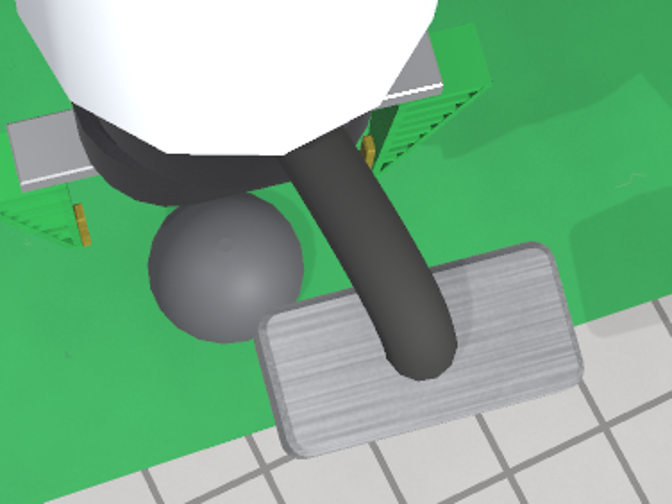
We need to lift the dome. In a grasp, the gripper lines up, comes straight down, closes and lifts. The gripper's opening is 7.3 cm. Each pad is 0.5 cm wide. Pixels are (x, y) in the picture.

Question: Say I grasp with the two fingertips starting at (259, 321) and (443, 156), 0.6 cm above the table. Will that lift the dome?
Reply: No
